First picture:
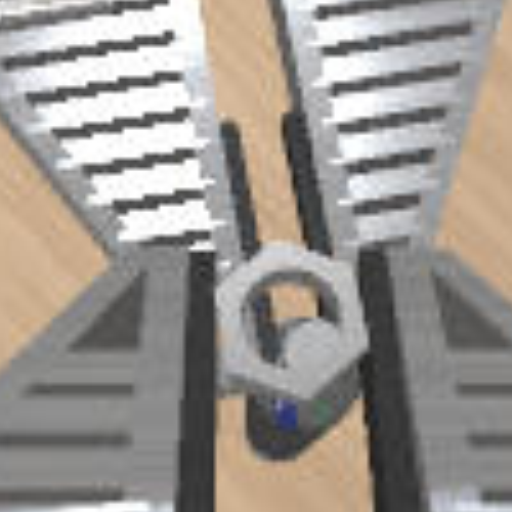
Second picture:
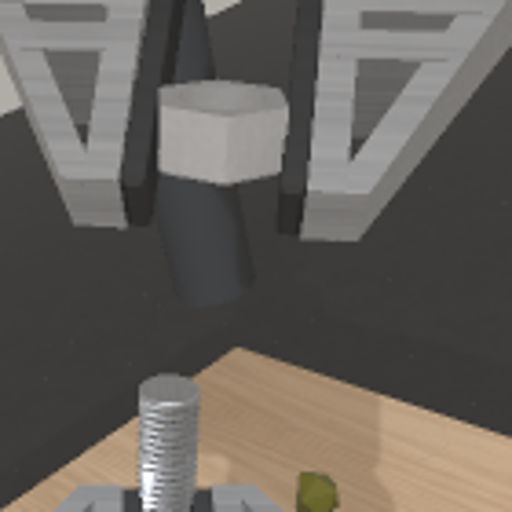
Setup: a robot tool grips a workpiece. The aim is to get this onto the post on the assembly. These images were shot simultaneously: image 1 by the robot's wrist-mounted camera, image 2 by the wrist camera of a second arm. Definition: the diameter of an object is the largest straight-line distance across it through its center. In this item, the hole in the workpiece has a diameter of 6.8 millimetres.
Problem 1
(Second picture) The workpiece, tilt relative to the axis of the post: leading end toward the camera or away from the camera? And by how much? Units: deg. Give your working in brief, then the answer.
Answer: Leading end at x=217, y=163
10 mm back along its center line: x=227, y=27
If it were straight, that would be at x=225, y=26
The difference has a component of 0.8 px toward the camera
At about 2.1 px/mm, that's 0.8 / 2.1 = 0.4 mm
Its rear end leans asin(0.4 / 10) = 2° that way, so its leading end points away from the camera
Answer: Away, 2°
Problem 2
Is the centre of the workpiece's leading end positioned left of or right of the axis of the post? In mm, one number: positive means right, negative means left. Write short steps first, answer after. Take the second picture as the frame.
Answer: Leading end at x=217, y=163, post at x=169, y=388
Gap along the axis ≈ 20.7 mm
Pushed straight on, it lands at x=205, y=385
Its miss has a component of 35.9 px right
Scale that way ≈ 10.66 px/mm
Offset = 35.9 / 10.66 = 3.4 mm
Answer: 3.4
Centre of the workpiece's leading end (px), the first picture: x=289, y=331
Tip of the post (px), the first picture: x=316, y=351
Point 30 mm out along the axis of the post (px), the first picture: x=345, y=293
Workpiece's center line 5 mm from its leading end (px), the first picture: x=290, y=318
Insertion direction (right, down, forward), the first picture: [0.00, 0.26, 0.96]
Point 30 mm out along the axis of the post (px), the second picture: x=179, y=37
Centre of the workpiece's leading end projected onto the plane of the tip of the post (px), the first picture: x=279, y=364
